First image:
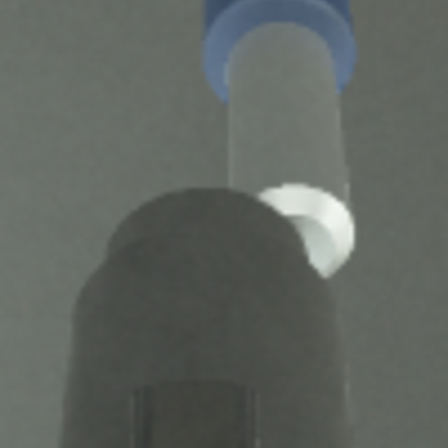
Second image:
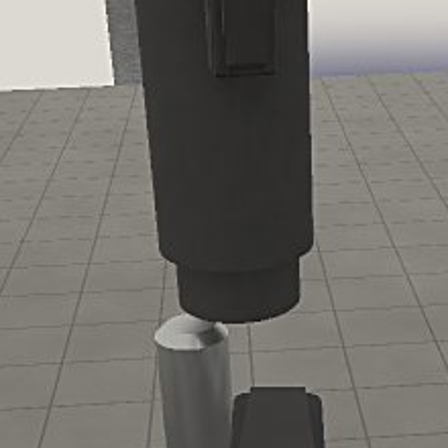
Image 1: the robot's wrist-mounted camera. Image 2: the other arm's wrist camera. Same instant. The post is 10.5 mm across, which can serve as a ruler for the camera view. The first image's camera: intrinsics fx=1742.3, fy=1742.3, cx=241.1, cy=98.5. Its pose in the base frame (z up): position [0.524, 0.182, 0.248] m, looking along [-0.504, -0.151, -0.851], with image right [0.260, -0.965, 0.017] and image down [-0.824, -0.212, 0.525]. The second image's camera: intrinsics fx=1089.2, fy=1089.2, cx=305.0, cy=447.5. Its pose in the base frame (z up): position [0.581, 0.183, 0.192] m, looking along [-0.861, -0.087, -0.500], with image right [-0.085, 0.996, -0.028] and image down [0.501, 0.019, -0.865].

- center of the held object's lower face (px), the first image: (206, 270)
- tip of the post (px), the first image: (293, 248)
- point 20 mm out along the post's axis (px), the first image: (304, 411)
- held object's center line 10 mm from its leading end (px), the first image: (206, 349)
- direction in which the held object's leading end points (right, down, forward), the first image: [-0.02, -0.53, 0.85]
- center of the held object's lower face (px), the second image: (240, 300)
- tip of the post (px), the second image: (190, 323)
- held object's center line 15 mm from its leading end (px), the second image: (233, 196)
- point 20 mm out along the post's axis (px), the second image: (178, 183)
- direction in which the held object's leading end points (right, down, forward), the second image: [0.03, 0.87, 0.50]
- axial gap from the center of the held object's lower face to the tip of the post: 2.7 mm
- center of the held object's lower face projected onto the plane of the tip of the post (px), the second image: (241, 318)
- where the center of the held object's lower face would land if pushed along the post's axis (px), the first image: (206, 250)
